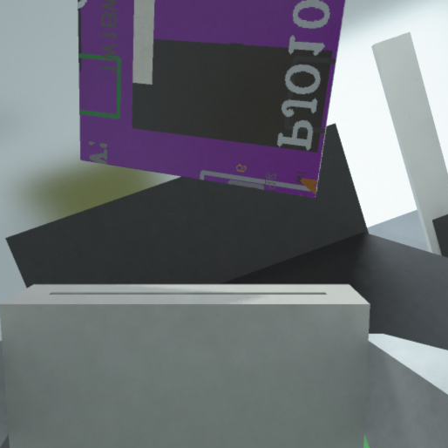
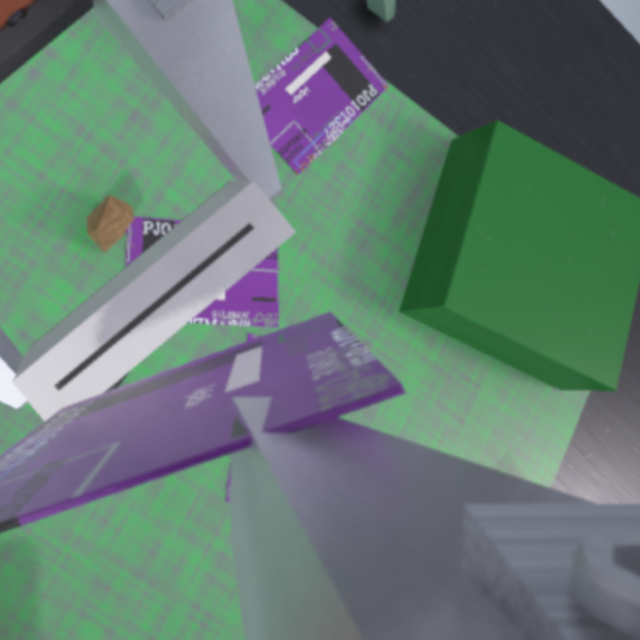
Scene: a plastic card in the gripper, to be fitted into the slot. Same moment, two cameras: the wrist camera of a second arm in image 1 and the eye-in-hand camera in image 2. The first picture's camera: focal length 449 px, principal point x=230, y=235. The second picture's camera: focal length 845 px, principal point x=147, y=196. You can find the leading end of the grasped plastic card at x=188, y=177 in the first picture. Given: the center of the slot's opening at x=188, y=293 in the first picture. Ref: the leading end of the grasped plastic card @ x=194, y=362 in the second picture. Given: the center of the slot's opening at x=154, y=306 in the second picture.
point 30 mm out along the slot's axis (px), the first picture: x=186, y=139
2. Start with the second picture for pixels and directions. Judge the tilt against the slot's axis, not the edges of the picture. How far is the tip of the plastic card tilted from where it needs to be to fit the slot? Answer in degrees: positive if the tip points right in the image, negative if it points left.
+11°
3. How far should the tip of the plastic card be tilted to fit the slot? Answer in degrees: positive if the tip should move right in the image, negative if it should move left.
-11°
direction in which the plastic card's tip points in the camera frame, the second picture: [0.14, 0.06, 0.99]
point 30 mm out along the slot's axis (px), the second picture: x=162, y=332
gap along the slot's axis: 22.7 mm
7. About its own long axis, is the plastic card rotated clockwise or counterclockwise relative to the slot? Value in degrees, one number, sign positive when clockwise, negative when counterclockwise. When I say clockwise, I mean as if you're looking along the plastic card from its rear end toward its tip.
+19
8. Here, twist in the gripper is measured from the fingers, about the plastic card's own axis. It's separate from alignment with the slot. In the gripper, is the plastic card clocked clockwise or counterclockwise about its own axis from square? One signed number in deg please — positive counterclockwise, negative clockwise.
+20
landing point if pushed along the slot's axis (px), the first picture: x=190, y=281
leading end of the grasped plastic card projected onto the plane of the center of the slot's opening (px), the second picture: x=184, y=339
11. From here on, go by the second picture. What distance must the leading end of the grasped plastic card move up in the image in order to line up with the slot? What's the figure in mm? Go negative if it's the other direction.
+7.1
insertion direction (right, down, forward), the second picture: [-0.04, -0.02, 1.00]
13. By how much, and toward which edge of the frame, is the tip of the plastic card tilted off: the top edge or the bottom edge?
5° toward the bottom edge
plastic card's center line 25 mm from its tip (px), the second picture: x=181, y=383
